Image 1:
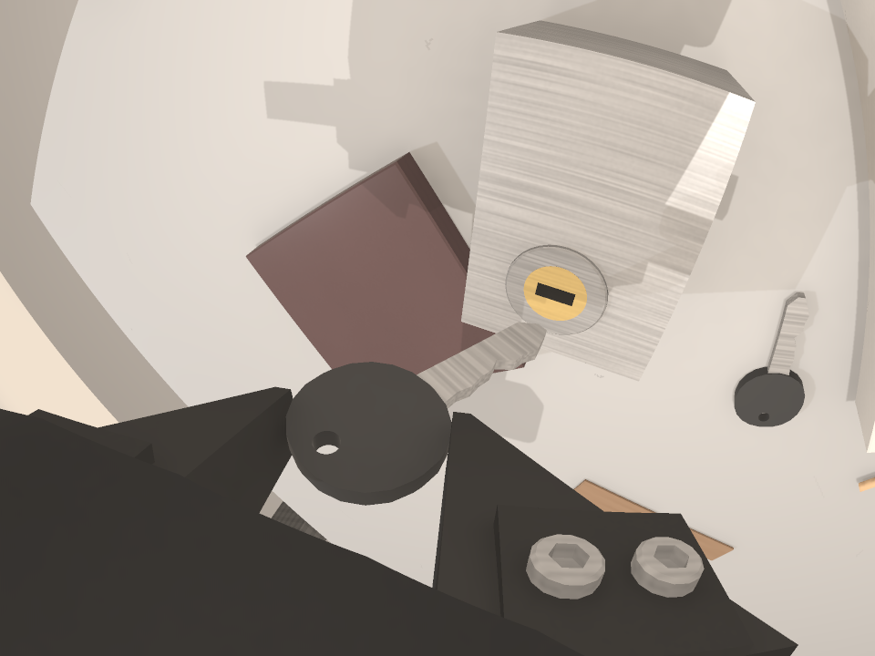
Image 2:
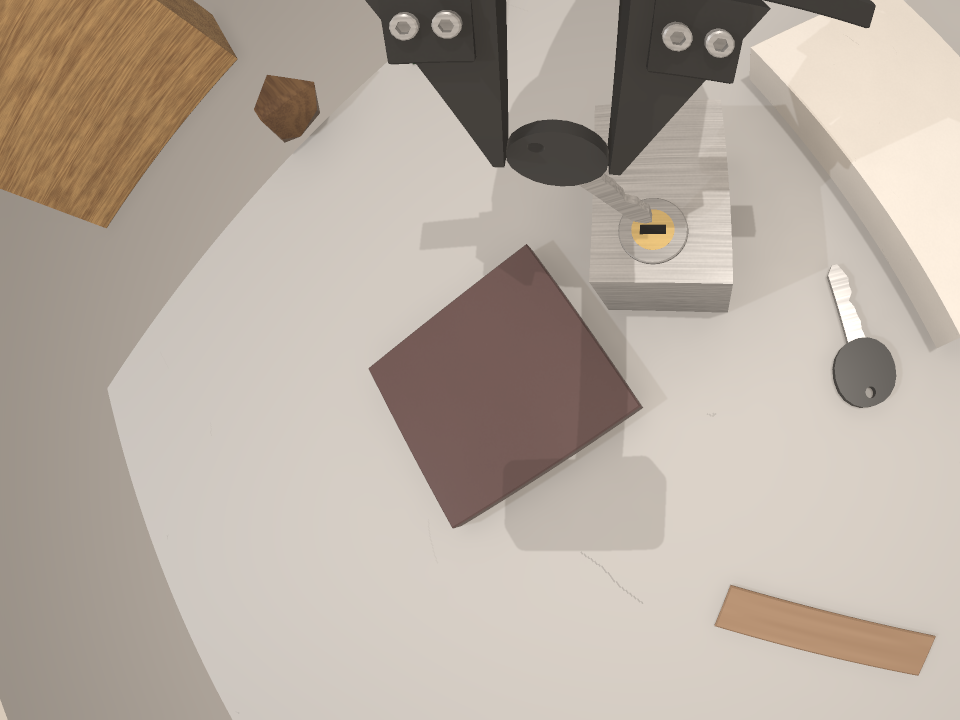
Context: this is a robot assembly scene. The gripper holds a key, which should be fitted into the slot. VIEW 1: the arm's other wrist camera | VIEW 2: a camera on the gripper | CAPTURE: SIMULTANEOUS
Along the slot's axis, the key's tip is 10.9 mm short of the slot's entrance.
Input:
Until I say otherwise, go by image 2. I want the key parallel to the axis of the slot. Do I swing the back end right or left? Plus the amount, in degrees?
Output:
Right, 25 degrees
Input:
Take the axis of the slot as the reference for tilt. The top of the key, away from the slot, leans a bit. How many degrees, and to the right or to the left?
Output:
25° to the left
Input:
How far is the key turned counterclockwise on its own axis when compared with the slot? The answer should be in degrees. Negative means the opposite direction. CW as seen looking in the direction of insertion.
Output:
0
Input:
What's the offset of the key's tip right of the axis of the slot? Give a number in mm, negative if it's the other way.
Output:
-0.3
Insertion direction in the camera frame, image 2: [0.39, 0.15, 0.91]
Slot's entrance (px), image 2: [652, 229]
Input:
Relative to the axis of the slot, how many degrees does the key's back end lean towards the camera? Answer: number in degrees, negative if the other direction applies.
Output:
-11
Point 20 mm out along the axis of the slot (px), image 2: [645, 201]
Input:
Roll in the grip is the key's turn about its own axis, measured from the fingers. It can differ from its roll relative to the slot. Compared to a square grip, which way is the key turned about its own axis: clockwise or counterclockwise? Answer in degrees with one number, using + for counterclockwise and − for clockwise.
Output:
-3
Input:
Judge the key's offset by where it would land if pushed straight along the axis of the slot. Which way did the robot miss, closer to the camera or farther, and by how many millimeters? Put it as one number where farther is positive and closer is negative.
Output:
-1.3 mm
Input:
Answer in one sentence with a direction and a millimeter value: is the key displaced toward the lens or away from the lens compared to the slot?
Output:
It is displaced 1.3 mm toward the lens.
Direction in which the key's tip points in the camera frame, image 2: [0.76, 0.21, 0.61]
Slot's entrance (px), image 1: [555, 294]
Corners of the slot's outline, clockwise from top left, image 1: [537, 282], [575, 294], [571, 306], [534, 294]
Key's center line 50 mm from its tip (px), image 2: [522, 132]
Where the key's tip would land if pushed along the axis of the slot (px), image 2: [652, 233]
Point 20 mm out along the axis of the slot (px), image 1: [530, 358]
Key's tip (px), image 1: [541, 332]
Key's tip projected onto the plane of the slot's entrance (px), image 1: [553, 299]
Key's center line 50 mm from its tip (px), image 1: [301, 463]
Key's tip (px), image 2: [648, 218]
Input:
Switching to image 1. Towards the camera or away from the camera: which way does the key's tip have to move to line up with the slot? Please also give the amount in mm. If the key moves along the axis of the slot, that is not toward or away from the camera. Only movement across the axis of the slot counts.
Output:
Towards, 1.3 mm
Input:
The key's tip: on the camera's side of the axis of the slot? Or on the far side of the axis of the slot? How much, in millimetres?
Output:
Far side, 1.3 mm
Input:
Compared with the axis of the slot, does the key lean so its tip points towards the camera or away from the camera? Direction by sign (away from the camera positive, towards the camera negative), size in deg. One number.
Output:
2
